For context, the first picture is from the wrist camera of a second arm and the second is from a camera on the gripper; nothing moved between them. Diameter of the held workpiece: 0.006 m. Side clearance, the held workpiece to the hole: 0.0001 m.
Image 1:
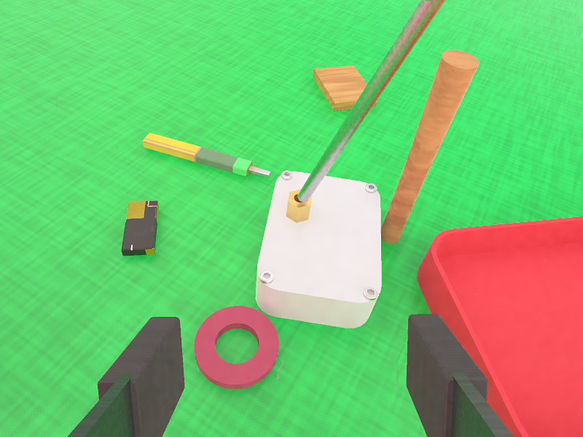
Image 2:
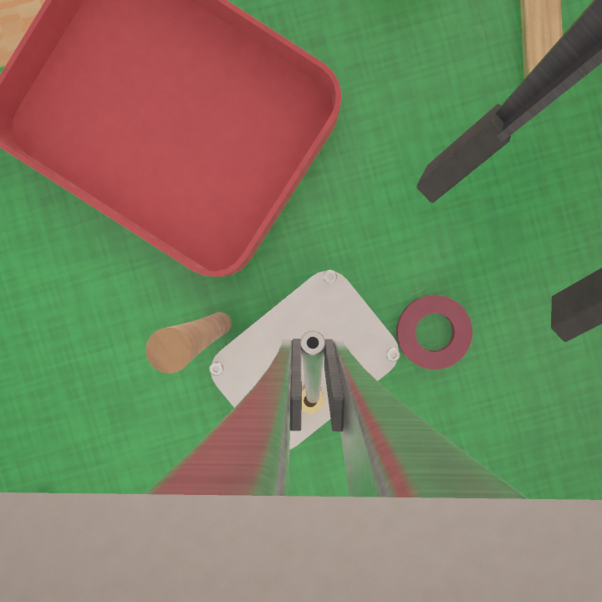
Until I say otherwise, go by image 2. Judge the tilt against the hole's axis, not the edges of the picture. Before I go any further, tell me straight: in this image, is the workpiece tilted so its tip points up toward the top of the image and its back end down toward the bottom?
No
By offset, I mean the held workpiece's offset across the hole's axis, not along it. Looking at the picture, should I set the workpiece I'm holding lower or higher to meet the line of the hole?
lower
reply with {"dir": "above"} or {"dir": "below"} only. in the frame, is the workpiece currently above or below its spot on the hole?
{"dir": "above"}
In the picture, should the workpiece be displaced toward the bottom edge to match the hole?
Yes
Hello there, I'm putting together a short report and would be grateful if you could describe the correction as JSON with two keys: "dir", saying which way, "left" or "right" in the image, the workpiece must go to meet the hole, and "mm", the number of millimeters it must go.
{"dir": "left", "mm": 1.1}
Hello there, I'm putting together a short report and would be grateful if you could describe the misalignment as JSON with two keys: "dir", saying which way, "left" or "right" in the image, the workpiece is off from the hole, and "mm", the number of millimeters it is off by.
{"dir": "right", "mm": 1.1}
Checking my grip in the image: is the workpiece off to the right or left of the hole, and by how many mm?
Right, 1.1 mm
